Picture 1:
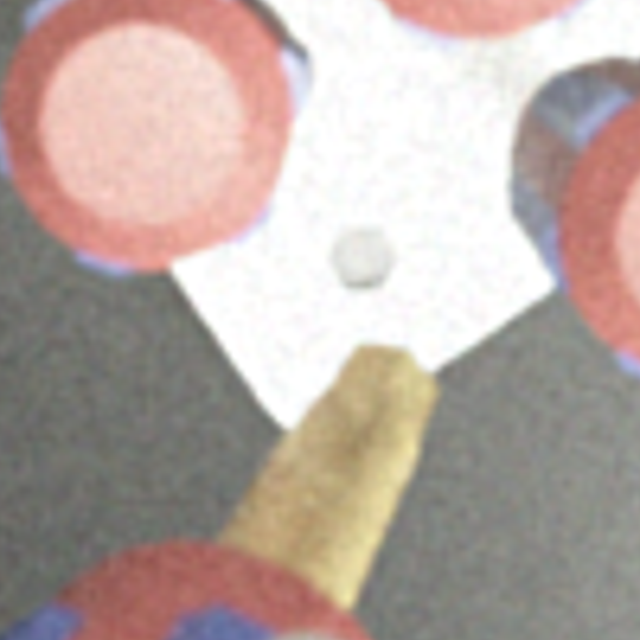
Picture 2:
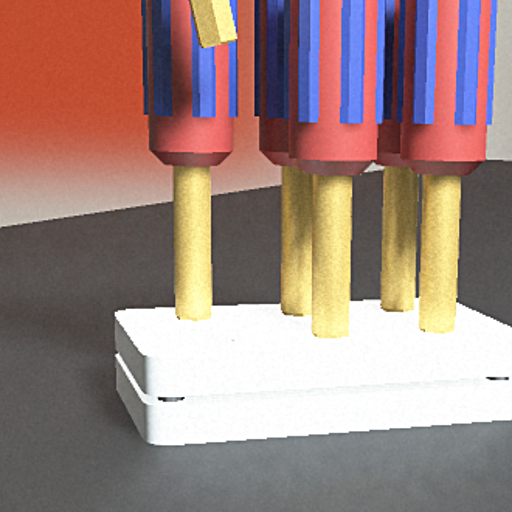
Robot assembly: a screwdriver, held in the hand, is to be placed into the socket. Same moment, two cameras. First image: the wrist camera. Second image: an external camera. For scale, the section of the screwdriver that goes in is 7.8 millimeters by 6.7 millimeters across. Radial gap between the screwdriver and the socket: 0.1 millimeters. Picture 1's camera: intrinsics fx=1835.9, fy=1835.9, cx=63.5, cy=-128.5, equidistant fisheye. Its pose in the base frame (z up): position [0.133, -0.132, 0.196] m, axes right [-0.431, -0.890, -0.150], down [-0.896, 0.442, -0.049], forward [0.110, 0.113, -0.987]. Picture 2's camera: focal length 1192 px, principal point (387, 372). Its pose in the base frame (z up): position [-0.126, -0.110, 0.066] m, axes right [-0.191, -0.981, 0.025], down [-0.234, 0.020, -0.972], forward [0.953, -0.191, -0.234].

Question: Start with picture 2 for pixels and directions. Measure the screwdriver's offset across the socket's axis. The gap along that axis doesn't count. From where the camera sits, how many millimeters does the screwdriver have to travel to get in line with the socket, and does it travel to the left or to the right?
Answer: 0.9 mm, to the left
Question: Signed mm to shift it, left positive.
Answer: 0.9 mm
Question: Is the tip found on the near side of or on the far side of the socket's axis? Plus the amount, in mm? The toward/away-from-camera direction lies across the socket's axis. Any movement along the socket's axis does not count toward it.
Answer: 0.1 mm to the far side
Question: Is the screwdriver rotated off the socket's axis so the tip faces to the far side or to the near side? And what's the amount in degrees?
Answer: 2° to the far side
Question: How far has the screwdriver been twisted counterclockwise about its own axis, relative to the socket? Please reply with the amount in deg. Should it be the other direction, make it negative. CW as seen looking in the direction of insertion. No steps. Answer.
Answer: -4
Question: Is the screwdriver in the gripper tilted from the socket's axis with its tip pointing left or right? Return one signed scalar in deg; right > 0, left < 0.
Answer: +13
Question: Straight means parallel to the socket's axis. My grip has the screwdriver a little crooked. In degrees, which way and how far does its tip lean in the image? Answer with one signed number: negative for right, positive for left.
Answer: -13°
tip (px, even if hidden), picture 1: (382, 384)
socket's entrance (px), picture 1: (363, 258)
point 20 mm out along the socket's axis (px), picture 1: (365, 295)
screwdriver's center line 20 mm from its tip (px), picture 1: (321, 501)
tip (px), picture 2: (218, 44)
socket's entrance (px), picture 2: (216, 340)
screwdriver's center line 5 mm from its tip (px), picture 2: (212, 17)
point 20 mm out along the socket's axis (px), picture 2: (215, 238)
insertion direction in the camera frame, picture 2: [-0.03, 0.97, 0.23]
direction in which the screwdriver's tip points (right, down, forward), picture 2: [0.19, 0.94, 0.30]
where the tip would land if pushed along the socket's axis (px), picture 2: (221, 340)
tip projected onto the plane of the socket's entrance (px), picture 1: (370, 254)
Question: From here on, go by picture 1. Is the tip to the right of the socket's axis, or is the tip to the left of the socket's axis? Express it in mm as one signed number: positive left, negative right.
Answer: -0.8
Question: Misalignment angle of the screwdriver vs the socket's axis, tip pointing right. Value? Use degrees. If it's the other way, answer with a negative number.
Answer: +11
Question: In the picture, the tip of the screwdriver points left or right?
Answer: right
